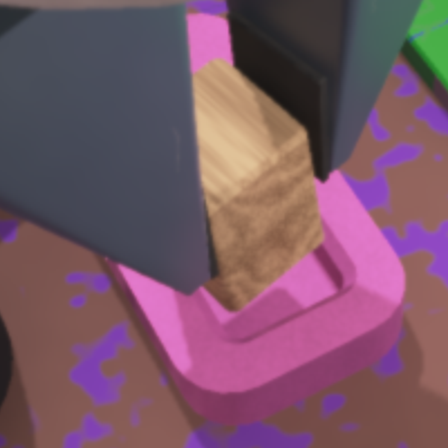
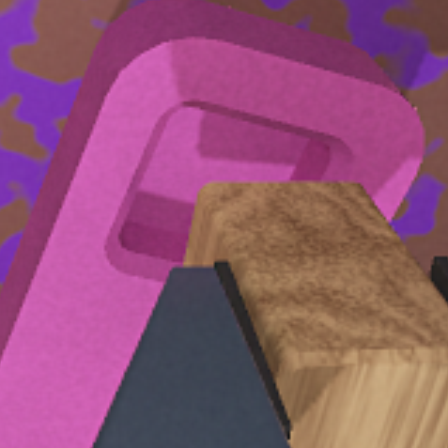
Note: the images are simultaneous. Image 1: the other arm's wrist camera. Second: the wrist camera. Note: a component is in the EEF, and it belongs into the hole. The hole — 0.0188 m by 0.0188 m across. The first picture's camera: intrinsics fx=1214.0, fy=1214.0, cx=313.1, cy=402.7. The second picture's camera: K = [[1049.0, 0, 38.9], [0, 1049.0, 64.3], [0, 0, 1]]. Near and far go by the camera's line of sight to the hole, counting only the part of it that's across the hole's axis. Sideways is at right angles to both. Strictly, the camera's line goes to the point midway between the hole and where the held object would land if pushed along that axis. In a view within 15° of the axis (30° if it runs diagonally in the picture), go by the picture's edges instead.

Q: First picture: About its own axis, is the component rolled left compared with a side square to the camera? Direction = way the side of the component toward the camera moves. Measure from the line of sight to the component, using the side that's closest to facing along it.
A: no

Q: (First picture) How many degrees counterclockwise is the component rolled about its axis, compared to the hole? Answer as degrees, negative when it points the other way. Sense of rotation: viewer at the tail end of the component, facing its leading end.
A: 13.0

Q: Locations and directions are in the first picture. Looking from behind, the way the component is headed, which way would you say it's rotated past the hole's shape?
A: Counterclockwise.

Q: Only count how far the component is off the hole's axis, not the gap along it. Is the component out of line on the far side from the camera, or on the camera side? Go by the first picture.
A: On the camera side, 0.9 mm.

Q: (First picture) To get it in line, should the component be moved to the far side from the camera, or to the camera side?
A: To the far side from the camera, 0.9 mm.

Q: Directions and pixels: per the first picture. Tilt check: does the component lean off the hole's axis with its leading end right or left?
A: right

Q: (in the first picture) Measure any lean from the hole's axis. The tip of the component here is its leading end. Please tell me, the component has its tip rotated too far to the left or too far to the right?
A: Too far to the right.
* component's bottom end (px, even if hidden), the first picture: [240, 241]
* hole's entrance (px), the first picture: [260, 258]
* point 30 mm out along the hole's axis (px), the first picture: [243, 123]
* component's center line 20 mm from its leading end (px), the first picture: [215, 155]
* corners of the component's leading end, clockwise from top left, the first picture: [162, 241], [246, 173], [320, 240], [234, 312]
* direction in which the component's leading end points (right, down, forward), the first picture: [0.10, 0.40, 0.91]
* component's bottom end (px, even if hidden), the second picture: [264, 248]
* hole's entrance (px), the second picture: [227, 206]
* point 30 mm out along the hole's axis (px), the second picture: [314, 415]
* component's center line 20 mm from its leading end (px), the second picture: [342, 393]
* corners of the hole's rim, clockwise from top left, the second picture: [179, 111], [344, 154], [271, 293], [115, 257]
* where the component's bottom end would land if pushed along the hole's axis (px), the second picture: [248, 212]
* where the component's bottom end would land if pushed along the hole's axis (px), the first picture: [244, 265]

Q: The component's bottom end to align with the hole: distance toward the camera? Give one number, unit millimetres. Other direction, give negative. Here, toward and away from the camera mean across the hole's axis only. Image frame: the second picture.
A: 1.7

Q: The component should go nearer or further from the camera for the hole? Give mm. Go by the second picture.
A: Nearer, 1.7 mm.
